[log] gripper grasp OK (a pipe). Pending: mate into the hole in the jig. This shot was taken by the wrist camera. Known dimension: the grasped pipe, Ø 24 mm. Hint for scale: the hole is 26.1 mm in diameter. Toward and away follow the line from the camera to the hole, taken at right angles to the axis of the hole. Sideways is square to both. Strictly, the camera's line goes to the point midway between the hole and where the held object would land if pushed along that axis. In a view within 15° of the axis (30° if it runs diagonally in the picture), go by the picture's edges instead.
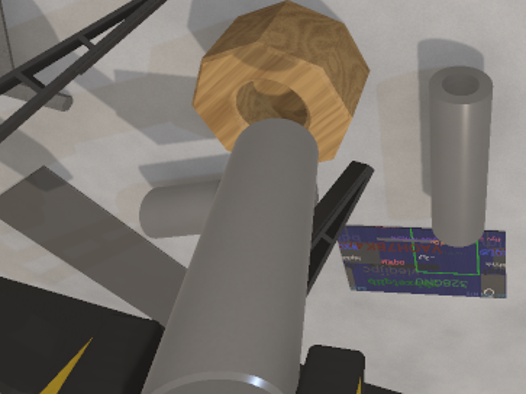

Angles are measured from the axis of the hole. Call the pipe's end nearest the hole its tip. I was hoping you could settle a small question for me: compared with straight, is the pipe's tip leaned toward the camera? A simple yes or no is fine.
No
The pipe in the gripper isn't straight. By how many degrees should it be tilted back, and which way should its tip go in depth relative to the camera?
18°, tip toward the camera
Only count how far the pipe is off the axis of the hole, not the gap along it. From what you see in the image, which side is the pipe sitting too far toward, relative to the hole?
The right
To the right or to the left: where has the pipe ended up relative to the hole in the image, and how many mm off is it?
To the right, 8.3 mm
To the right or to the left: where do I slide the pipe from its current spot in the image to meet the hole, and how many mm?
To the left, 8.3 mm
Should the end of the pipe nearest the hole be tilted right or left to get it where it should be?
right
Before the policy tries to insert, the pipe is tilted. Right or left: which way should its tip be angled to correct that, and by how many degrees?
Right, 7 degrees
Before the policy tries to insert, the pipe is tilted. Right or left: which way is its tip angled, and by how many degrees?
Left, 7 degrees
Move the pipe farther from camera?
Yes
